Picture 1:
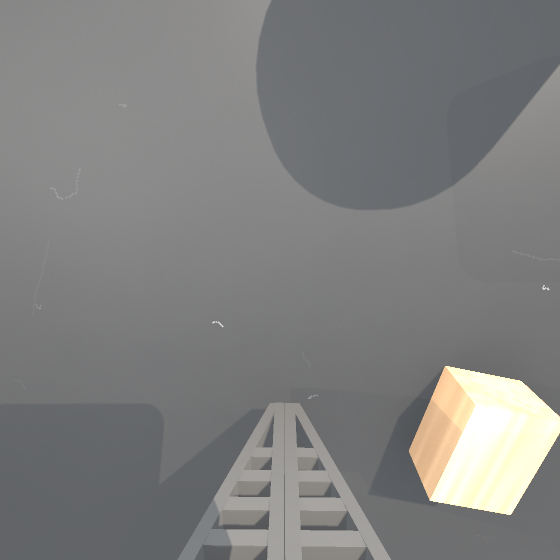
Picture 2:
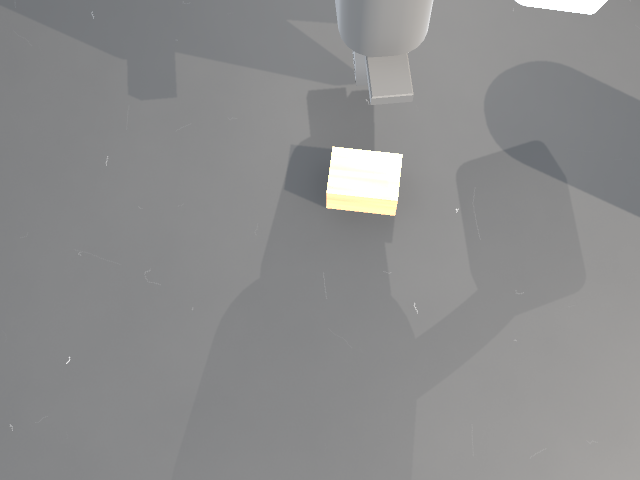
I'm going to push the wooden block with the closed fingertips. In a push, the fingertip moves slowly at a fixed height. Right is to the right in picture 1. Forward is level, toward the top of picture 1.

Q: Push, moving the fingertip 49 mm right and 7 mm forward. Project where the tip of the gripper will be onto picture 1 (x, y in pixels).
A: (466, 399)

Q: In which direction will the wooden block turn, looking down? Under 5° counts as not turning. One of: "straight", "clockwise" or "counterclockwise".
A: clockwise

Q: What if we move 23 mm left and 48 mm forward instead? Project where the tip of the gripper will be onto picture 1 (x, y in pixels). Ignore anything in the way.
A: (189, 249)
